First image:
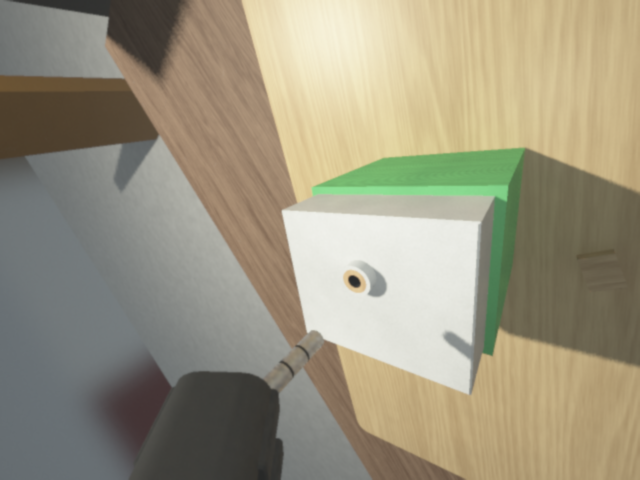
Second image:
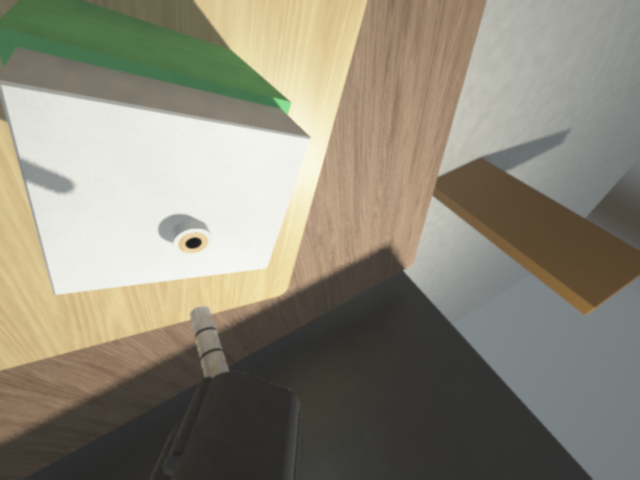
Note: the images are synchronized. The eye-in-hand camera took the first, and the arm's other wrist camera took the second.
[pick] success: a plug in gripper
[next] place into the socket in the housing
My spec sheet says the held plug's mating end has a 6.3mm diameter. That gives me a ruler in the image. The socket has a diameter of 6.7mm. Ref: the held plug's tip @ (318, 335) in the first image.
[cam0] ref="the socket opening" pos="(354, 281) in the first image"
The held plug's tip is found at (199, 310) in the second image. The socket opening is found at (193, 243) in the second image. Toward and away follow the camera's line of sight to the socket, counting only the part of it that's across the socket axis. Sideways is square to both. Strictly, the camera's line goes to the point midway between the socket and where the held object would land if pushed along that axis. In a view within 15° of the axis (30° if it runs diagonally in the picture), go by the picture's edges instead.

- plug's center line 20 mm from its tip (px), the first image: (278, 377)
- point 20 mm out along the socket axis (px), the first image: (329, 306)
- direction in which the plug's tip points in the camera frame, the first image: [0.58, -0.38, 0.72]
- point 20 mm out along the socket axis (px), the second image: (204, 277)
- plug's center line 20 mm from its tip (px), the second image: (214, 365)
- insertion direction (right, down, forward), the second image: [-0.47, -0.65, 0.60]
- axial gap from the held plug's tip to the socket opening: 34.9 mm
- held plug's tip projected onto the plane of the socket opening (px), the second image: (180, 241)
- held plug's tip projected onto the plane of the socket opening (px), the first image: (365, 286)

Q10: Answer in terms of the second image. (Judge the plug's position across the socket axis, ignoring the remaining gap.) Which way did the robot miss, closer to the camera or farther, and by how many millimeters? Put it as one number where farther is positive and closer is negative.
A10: -2.6 mm

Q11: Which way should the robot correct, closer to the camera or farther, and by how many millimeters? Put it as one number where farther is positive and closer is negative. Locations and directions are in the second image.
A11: +2.6 mm
